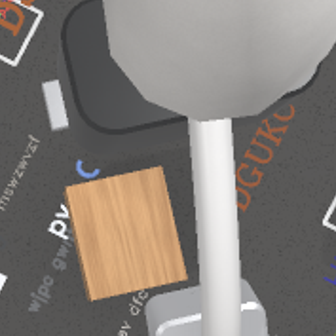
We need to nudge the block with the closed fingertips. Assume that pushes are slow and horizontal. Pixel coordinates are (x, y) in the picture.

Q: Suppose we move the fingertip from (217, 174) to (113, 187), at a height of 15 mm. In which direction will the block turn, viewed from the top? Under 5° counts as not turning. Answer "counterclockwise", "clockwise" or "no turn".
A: counterclockwise

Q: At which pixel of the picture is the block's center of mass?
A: (123, 234)

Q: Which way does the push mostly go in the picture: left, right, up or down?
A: left
